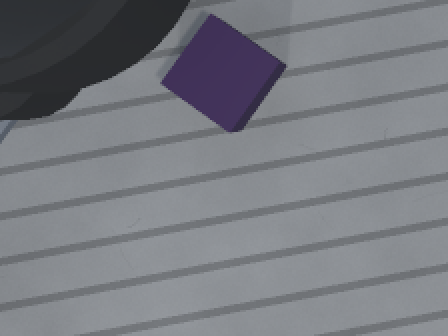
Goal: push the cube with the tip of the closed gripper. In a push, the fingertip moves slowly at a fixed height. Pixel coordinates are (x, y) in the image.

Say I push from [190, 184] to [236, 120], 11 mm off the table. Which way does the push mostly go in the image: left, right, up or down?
up

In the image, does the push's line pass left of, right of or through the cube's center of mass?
Right of it

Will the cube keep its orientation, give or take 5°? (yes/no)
no
